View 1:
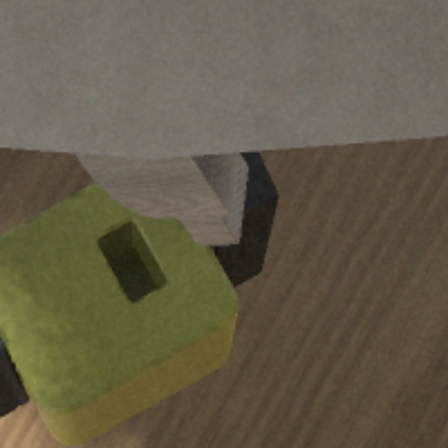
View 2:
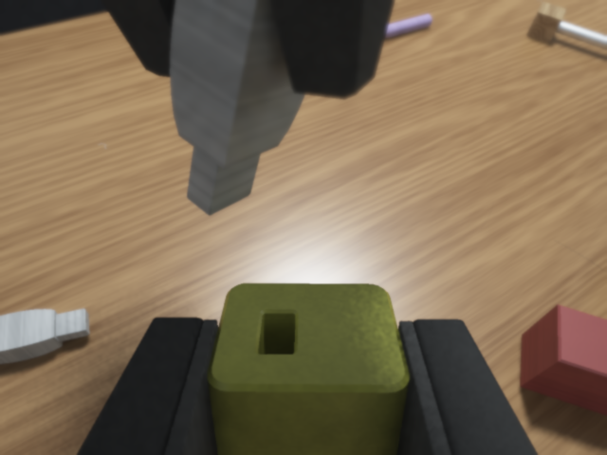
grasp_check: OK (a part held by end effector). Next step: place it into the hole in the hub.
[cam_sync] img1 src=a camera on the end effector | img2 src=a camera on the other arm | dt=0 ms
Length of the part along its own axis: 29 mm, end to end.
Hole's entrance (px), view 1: (131, 260)
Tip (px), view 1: (223, 207)
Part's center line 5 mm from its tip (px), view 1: (207, 183)
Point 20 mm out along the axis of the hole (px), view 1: (125, 176)
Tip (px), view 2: (219, 197)
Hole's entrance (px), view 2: (277, 330)
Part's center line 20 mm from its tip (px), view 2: (250, 35)
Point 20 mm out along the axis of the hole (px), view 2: (273, 191)
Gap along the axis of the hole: 17 mm
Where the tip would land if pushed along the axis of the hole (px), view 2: (229, 303)
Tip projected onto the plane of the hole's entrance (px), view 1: (216, 272)
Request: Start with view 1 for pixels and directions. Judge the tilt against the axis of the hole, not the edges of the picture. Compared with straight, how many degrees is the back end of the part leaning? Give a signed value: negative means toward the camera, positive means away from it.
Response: +1.8°
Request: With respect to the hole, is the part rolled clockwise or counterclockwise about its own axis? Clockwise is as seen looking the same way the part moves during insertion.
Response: Clockwise
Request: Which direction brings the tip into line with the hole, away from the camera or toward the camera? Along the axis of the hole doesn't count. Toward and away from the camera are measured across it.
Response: Away
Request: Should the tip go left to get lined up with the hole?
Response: Yes
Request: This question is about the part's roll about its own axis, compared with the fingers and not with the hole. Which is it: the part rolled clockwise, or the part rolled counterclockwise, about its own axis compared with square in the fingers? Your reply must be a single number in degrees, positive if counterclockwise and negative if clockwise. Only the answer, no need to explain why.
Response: -7.1
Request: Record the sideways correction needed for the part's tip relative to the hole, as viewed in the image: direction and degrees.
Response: Left, 18.9°
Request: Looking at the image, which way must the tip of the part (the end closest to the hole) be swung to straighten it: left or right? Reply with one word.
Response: left
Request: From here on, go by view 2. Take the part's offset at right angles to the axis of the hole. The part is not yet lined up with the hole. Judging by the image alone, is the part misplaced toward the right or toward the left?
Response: Toward the left
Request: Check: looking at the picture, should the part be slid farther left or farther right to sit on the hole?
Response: Farther right
